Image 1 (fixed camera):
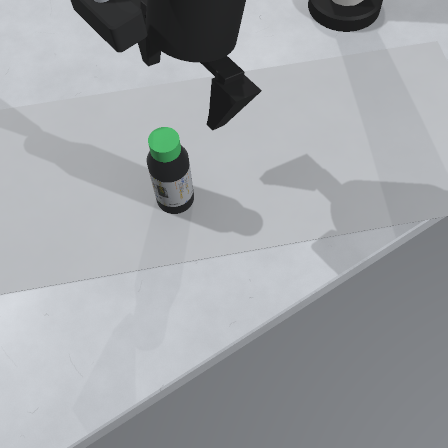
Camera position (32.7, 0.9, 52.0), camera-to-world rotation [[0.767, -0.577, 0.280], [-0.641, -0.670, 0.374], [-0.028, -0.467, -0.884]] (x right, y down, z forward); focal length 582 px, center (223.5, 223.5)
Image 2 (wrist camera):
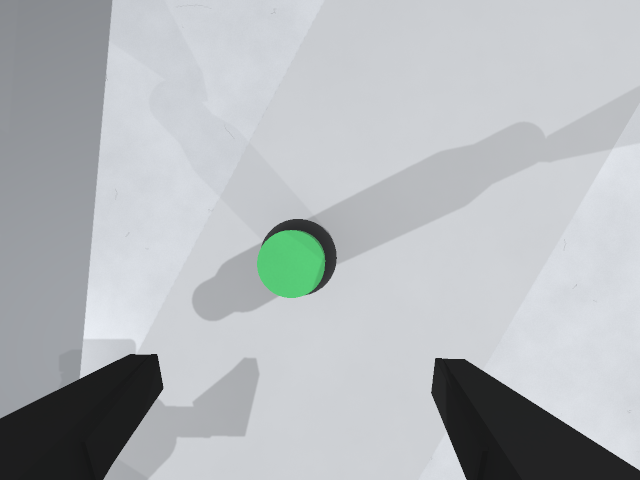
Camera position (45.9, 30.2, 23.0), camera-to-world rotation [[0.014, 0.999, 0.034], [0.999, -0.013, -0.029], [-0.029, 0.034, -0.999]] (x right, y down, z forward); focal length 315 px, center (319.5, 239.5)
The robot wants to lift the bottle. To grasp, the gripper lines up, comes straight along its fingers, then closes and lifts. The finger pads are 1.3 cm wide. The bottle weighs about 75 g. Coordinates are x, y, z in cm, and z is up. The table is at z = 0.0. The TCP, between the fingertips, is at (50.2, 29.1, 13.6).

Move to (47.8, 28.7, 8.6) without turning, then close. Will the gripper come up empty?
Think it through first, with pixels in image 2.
Open fingertips: (208, 269) and (386, 270)
Their height above the table: 8.6 cm
Way in: clear.
The fingers overlap it by 1.7 cm from their tips.
Width at the pads: 2.7 cm
Once gripped, the pads press on it head-on.
Weight: about 75 g
Center of mass: (302, 253)
The pads can hold that.
Answer: No
